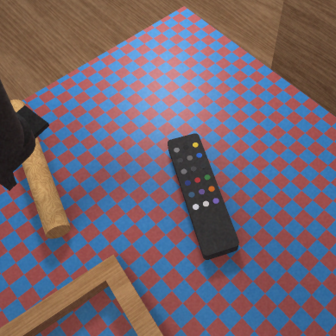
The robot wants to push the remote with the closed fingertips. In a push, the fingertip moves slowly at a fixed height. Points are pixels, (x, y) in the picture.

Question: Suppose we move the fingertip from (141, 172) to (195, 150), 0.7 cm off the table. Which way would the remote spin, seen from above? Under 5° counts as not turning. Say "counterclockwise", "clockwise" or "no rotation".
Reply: clockwise
